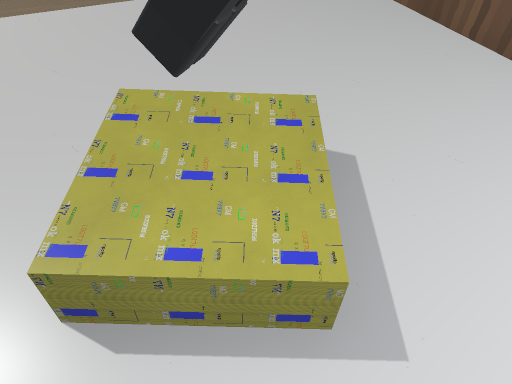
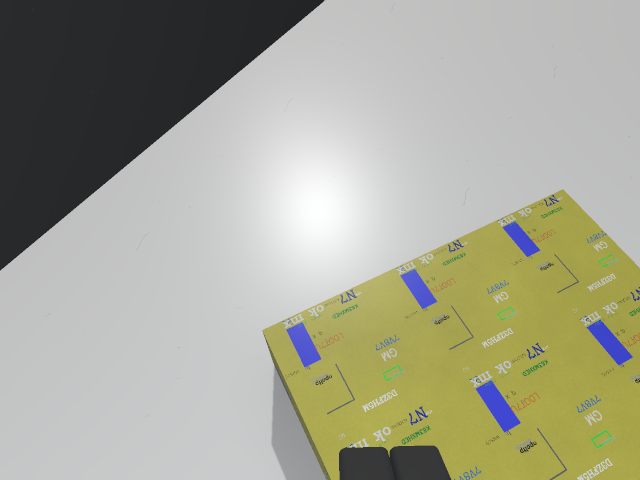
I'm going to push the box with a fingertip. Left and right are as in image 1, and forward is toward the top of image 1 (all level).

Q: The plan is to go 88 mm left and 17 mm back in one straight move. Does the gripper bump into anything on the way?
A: No.
